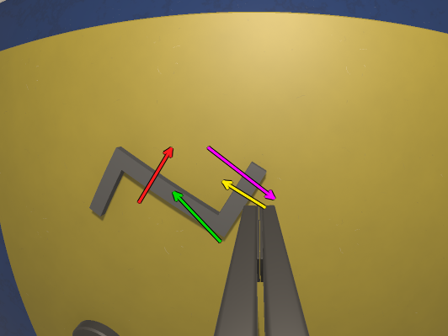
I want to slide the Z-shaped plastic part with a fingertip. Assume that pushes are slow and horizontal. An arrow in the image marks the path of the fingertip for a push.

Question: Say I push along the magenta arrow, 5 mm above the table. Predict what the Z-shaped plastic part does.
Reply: It slides, and turns clockwise by about 15° (seen from above).
